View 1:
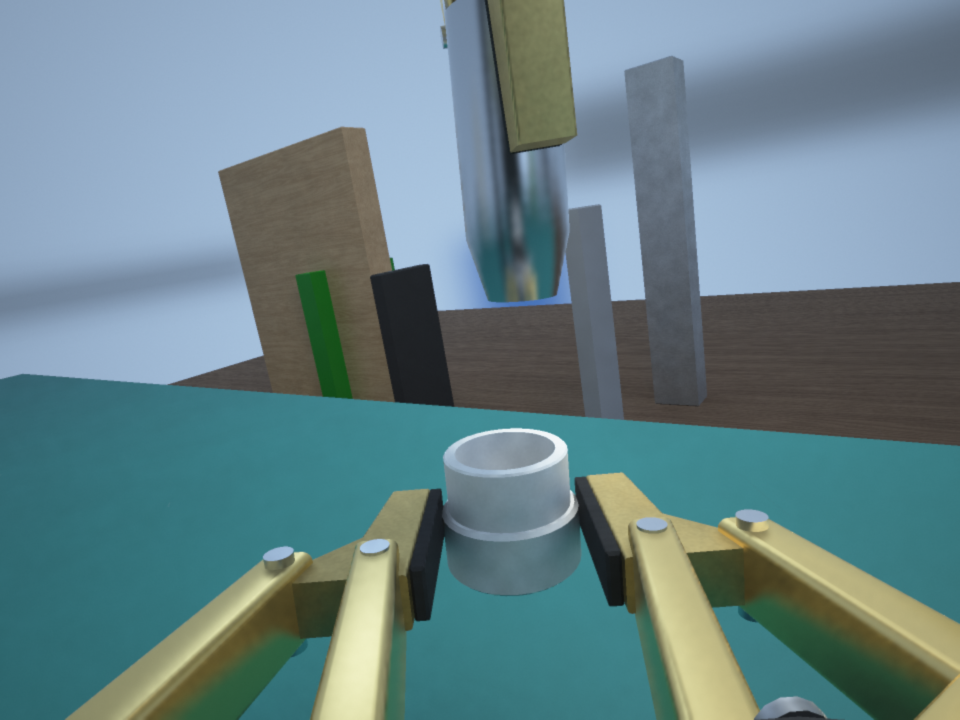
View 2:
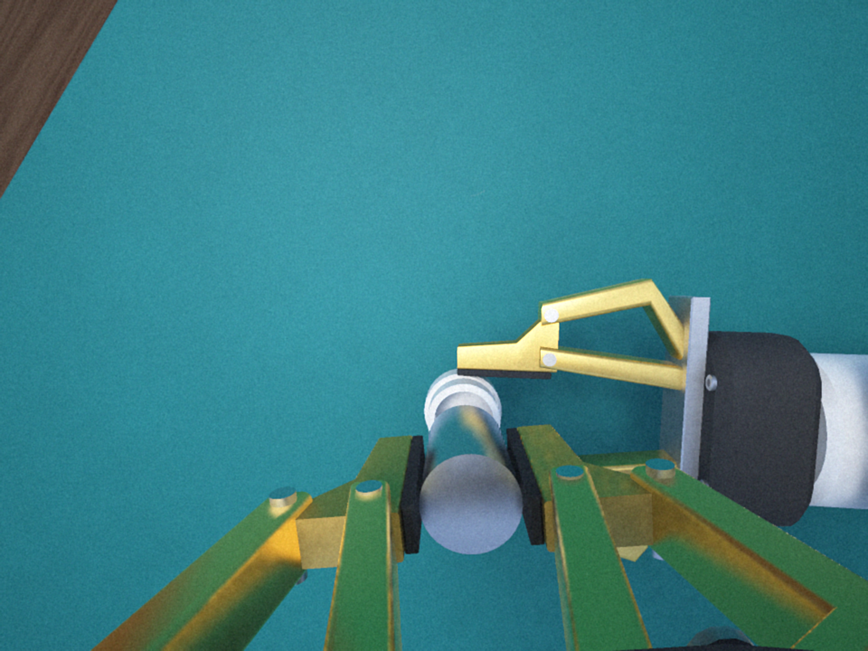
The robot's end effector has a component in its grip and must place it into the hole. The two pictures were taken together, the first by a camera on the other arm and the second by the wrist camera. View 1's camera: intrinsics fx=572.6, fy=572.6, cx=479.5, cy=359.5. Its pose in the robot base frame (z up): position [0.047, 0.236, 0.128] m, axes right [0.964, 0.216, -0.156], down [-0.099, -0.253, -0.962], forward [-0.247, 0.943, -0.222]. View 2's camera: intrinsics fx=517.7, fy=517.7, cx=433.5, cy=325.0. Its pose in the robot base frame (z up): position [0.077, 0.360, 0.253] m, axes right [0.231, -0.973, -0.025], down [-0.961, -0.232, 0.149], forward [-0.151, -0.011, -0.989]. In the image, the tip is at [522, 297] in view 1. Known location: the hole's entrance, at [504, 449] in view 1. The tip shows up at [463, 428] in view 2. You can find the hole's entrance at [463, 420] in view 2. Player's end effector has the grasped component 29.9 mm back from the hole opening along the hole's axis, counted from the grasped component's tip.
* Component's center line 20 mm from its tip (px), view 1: [513, 188]
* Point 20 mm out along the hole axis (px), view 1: [496, 351]
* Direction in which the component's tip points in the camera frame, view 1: [0.09, 0.97, 0.22]
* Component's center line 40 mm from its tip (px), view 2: [469, 484]
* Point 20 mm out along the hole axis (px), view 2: [465, 438]
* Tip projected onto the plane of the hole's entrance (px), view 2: [461, 403]
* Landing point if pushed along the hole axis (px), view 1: [533, 445]
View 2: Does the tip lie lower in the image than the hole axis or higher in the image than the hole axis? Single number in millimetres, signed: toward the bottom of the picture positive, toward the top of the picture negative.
-5.9
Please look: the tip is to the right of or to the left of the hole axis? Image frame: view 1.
Right
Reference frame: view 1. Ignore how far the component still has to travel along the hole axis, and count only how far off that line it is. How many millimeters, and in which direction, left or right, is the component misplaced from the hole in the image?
5.8 mm, right
